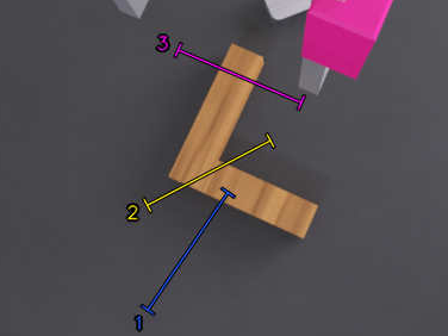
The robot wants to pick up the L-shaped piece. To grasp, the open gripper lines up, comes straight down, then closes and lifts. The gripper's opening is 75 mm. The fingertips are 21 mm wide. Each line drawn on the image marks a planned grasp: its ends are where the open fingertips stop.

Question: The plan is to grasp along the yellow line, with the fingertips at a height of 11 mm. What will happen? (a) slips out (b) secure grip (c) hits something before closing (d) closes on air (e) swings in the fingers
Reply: b
